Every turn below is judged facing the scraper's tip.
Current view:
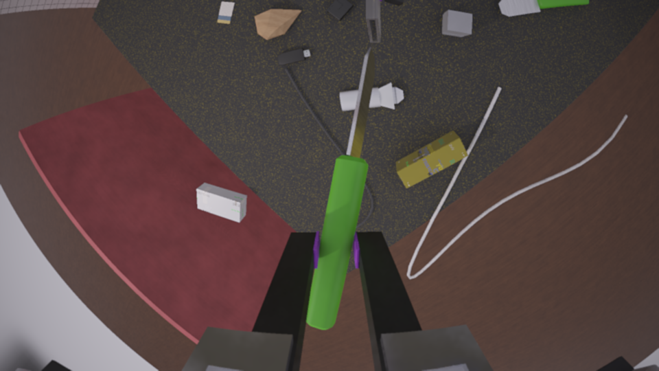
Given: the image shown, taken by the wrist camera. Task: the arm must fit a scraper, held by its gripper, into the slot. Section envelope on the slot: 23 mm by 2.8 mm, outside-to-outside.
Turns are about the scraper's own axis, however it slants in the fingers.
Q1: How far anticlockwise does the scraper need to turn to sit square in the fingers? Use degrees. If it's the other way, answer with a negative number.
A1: 16
